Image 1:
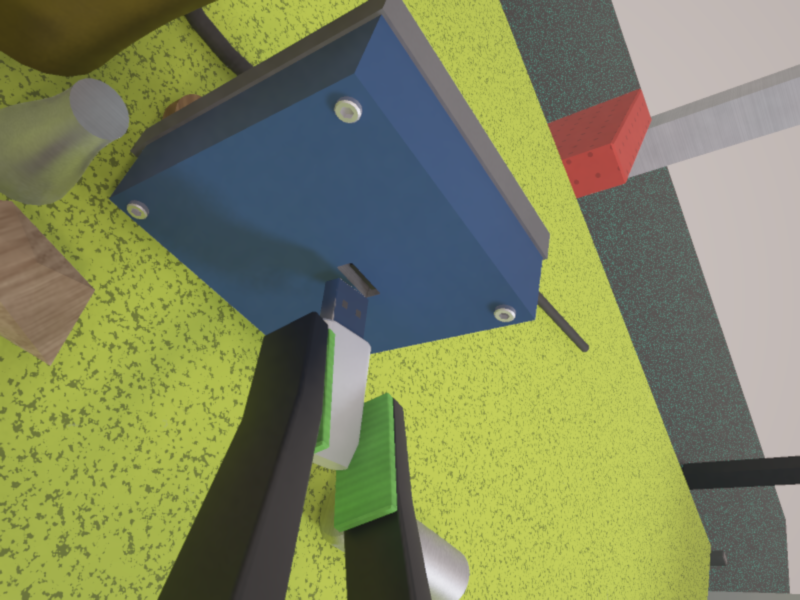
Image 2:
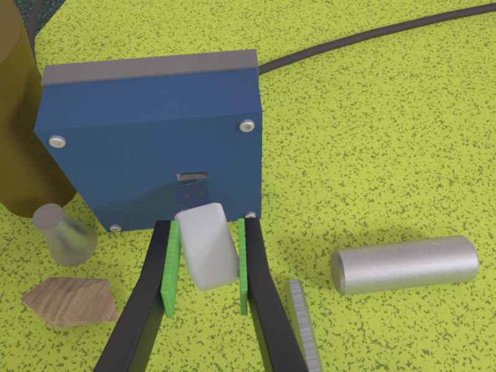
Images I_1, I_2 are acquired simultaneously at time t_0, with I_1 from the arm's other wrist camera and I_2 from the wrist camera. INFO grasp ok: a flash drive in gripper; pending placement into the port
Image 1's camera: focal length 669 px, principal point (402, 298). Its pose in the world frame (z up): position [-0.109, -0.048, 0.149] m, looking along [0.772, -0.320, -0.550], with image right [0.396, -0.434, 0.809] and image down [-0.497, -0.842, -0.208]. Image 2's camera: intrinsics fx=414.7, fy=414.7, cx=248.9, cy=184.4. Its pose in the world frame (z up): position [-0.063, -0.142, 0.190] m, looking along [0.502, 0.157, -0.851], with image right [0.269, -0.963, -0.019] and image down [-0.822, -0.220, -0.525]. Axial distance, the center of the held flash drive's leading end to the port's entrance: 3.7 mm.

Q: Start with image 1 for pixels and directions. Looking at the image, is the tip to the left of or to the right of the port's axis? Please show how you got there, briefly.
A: Tip at (347, 290), port at (359, 280)
Gap along the axis ≈ 3.7 mm
Pushed straight in, it lands at (351, 278)
Its miss has a component of 7.8 px to the left
Scale that way ≈ 4.02 px/mm
Offset = 7.8 / 4.02 = 1.9 mm
Answer: left
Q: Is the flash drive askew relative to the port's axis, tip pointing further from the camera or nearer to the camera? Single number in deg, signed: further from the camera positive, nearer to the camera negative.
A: -9
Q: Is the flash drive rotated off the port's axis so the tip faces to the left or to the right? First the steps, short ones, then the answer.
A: Tip at (347, 290)
30 mm back along its center line: (329, 406)
If it were straight, that would be at (311, 394)
The difference has a component of 21.9 px to the right
At about 4.51 px/mm, that's 21.9 / 4.51 = 4.9 mm
Its tail end leans asin(4.9 / 30) = 9° that way, so its tip points to the left
Answer: left
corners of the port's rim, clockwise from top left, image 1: (336, 267), (352, 262), (380, 293), (365, 297)
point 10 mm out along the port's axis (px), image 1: (348, 311)
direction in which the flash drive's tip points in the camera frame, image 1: [0.09, -0.88, 0.46]
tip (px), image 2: (190, 186)
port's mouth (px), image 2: (192, 176)
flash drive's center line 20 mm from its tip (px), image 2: (203, 229)
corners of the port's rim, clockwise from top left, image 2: (176, 174), (207, 171), (208, 178), (178, 180)
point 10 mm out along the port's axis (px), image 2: (193, 197)
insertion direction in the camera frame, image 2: [-0.09, -0.85, 0.52]
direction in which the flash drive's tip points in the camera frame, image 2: [-0.31, -0.81, 0.50]
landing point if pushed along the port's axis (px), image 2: (190, 178)
